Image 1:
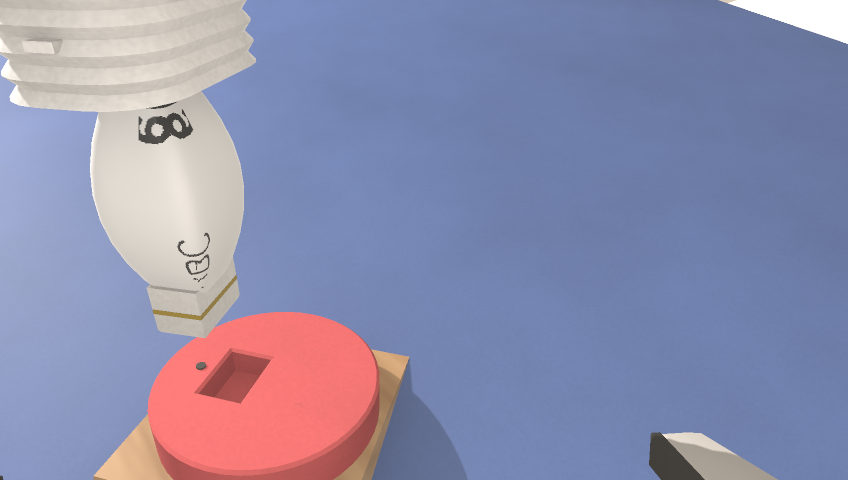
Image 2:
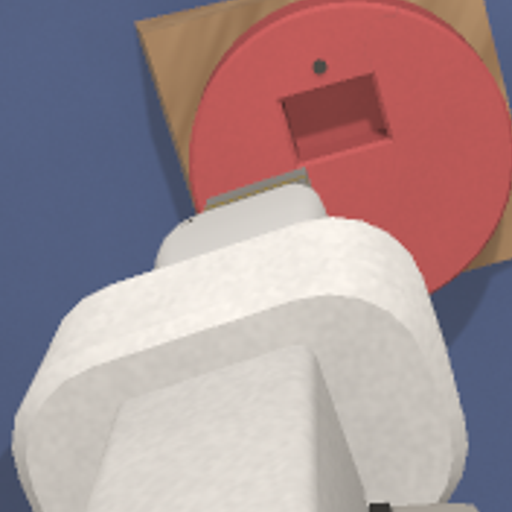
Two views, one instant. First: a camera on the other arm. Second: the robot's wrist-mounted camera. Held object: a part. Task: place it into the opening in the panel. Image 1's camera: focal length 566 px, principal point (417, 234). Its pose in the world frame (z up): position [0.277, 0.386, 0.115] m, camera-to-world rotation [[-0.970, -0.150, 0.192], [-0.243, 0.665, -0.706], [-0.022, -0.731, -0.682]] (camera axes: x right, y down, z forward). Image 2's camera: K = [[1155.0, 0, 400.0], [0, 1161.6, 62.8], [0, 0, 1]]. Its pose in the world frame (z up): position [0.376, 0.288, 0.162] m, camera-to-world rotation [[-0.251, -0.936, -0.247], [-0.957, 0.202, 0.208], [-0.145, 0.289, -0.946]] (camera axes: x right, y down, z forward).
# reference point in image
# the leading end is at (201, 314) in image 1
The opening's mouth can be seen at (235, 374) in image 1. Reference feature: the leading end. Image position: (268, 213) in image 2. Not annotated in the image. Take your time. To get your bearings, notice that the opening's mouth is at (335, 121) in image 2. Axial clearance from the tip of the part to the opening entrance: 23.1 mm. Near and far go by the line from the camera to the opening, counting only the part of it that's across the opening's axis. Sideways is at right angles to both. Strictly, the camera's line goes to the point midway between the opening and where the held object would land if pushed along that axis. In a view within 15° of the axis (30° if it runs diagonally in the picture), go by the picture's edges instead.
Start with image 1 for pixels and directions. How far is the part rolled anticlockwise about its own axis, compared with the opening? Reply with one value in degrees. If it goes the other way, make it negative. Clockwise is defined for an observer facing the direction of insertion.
3
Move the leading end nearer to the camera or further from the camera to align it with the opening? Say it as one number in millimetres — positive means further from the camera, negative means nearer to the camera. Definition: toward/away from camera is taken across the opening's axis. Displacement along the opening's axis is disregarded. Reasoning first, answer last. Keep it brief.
Image 1: leading end at (201, 314), opening at (235, 374)
Image 2: leading end at (268, 213), opening at (335, 121)
Let g be the gap along the axis, d the offset away from image 1's camera, and s the offset to the right in image 1
s ≈ -4.2 mm
In image 1 it looks 11.2 mm out along the axis: 0.75 g + 0.66 d + 0.01 s = 11.2
In image 2 it looks 9.7 mm out along the axis: 0.28 g - 0.68 d + 0.68 s = 9.7
Solving: g = 22.9 mm, d = -9.0 mm
So: 9.0
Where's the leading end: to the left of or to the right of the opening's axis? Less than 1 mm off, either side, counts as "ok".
Left
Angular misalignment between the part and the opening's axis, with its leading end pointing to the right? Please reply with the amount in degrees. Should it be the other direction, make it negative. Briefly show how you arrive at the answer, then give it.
Leading end at (201, 314)
30 mm back along its center line: (164, 148)
If it were straight, that would be at (170, 149)
The difference has a component of 6.2 px to the left
At about 7.43 px/mm, that's 6.2 / 7.43 = 0.8 mm
Its rear end leans asin(0.8 / 30) = 2° that way, so its leading end points to the right
So: 2
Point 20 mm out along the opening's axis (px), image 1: (223, 295)
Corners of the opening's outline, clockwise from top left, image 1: (231, 349), (271, 357), (240, 401), (197, 391)
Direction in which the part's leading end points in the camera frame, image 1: [-0.01, 0.87, 0.49]
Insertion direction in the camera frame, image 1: [-0.04, 0.87, 0.49]
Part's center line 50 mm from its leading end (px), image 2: (245, 429)
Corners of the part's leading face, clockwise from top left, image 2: (211, 197), (303, 167), (324, 228), (233, 258)
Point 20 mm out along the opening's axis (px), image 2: (341, 167)
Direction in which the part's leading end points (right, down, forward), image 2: [-0.08, -0.20, 0.98]
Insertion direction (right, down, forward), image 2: [-0.09, -0.23, 0.97]
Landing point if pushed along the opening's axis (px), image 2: (271, 153)
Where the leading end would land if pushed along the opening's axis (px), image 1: (219, 410)
